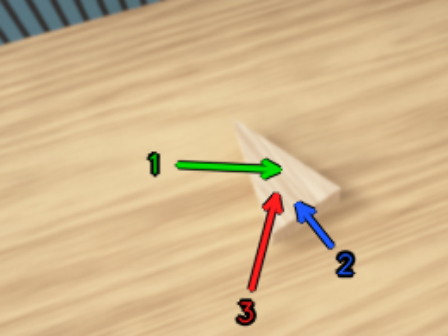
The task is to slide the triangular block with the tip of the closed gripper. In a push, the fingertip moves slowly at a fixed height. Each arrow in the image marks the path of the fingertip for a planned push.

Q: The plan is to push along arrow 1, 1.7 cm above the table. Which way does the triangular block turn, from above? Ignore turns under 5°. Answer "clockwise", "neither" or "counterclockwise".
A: clockwise

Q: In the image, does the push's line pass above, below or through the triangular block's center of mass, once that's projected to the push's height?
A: Above it

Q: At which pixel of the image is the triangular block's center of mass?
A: [281, 185]

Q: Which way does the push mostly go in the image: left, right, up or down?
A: right

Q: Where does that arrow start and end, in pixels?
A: From [179, 164] to [278, 169]
